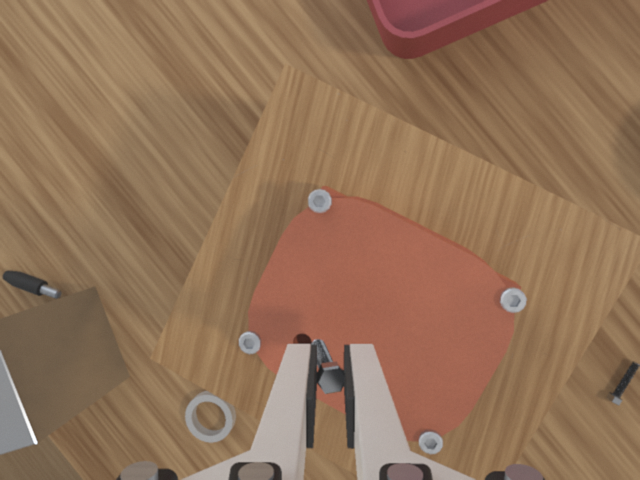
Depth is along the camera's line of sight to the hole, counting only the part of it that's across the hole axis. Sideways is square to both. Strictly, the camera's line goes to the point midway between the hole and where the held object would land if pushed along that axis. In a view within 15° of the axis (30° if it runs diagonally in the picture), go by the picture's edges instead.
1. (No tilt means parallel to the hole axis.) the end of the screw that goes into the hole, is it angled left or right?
left
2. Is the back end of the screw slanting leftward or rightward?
It slants rightward.
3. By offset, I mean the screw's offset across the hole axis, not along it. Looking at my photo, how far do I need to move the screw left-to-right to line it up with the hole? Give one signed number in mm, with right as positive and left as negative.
-4.1 mm
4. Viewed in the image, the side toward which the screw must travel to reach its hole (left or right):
Left
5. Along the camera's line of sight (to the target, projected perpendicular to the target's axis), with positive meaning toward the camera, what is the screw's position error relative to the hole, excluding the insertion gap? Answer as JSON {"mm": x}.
{"mm": 4.2}
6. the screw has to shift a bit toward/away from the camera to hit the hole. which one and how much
away, 4.2 mm
